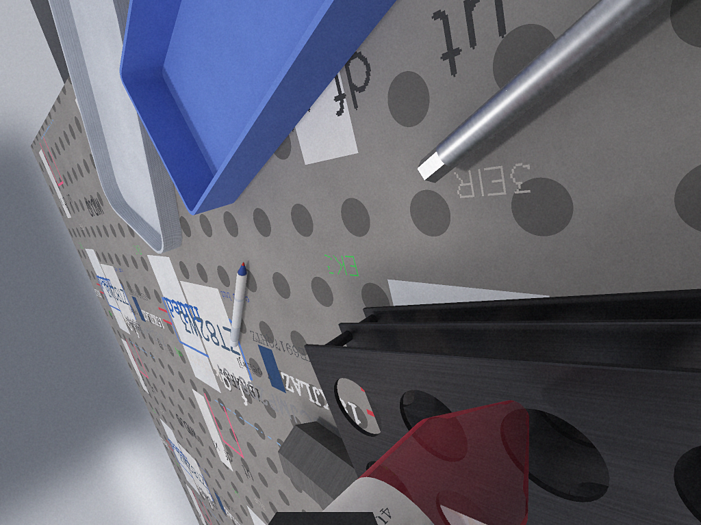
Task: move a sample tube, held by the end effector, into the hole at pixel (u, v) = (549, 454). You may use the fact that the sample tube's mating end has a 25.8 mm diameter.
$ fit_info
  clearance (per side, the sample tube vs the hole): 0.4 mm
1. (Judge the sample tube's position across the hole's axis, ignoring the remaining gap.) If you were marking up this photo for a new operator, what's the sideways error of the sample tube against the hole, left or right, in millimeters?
Left, 10.9 mm
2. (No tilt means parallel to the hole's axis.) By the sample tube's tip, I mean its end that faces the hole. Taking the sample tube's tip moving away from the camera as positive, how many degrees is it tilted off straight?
3°
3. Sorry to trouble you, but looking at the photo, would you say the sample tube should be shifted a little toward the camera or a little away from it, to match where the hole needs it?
away
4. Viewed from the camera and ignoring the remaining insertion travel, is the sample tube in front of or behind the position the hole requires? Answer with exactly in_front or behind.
in_front
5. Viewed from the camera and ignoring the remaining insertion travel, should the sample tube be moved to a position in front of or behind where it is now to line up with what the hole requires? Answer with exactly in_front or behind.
behind
